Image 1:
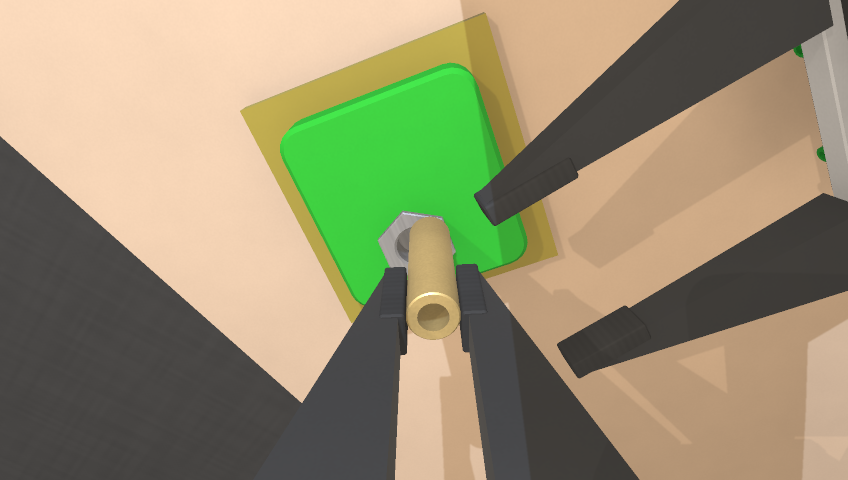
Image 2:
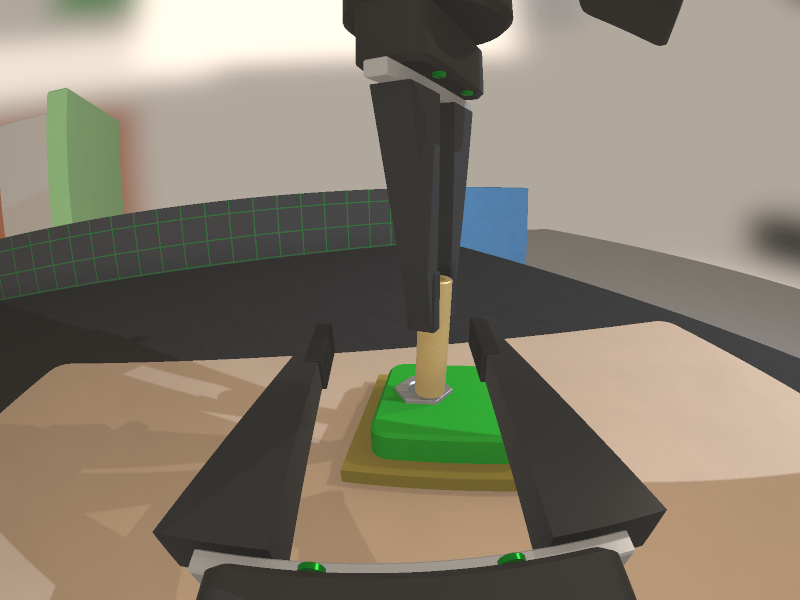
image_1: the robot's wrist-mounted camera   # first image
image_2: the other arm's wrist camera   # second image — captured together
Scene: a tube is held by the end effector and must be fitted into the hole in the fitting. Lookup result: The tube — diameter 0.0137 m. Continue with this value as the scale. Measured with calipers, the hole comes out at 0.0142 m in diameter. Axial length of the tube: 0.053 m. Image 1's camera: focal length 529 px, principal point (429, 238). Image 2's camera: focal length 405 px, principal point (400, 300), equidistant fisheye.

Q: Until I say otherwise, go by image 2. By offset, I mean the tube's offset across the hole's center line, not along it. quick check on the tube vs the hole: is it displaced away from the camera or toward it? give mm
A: toward the camera, 6 mm
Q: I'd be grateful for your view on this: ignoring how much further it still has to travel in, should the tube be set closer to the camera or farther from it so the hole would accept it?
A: farther
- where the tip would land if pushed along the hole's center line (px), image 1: (429, 233)
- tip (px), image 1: (429, 235)
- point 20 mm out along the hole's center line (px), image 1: (416, 275)
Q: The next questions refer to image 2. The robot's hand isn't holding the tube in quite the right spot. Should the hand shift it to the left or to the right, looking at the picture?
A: It should shift it to the left.
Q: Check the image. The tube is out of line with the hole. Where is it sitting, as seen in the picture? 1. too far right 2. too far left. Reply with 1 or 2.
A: 1
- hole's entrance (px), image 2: (423, 387)
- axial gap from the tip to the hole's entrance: 2 mm
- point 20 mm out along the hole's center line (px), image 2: (423, 349)
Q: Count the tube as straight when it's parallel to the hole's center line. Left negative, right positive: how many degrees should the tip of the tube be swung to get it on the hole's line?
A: 2°
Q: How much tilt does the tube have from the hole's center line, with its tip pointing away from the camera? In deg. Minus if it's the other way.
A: 1
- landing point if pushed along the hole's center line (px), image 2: (429, 393)
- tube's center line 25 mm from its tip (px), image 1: (431, 267)
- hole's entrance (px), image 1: (417, 247)
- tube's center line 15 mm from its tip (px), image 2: (431, 361)
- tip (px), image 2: (429, 390)
